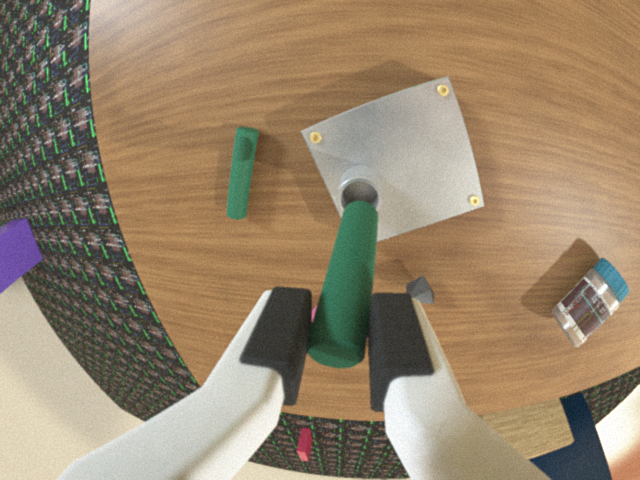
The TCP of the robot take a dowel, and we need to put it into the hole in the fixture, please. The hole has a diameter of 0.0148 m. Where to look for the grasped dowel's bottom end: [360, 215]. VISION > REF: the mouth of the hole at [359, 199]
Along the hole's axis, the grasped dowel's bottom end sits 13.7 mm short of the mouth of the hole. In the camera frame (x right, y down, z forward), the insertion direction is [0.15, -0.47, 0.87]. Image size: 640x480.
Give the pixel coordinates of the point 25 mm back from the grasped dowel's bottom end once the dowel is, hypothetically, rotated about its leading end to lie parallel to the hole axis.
[359, 252]

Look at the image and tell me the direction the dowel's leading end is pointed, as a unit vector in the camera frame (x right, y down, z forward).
[0.21, -0.61, 0.76]

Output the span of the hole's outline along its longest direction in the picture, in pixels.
38

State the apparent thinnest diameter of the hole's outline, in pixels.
36

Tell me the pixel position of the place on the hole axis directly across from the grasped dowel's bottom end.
[359, 213]

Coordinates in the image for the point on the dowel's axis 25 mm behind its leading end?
[352, 265]

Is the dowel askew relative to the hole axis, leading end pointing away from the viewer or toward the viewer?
toward

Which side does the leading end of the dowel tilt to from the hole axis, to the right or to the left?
right

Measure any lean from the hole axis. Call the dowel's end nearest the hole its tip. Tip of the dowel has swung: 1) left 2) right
2

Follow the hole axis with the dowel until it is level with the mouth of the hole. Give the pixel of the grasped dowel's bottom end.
[361, 201]
